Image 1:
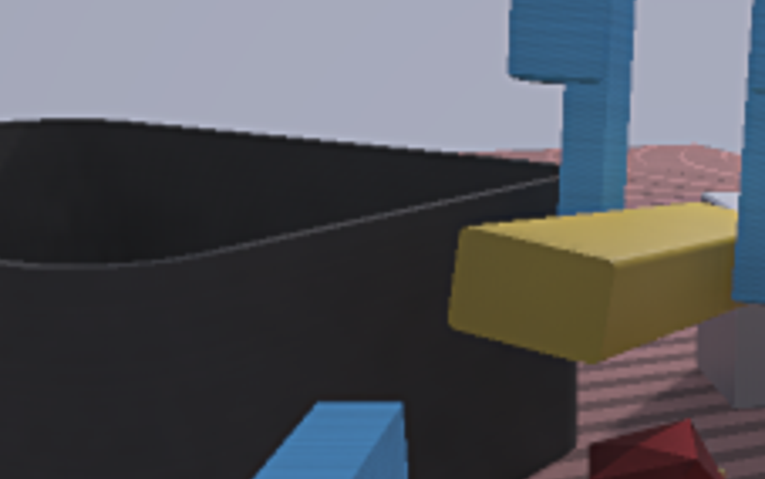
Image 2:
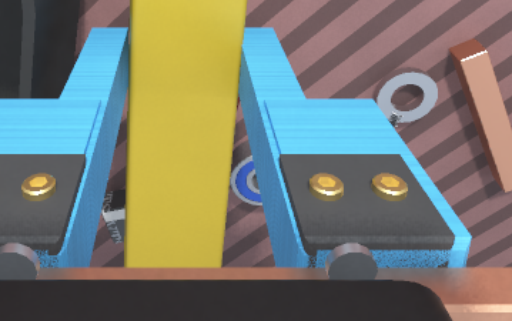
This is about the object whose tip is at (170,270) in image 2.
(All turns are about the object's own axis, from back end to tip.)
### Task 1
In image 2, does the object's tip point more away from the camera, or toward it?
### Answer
Away
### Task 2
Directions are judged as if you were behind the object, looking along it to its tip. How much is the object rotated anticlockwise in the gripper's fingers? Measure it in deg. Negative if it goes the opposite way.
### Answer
7
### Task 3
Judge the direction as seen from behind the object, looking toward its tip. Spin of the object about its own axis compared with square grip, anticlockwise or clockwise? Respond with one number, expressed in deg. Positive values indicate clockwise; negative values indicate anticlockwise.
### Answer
-7
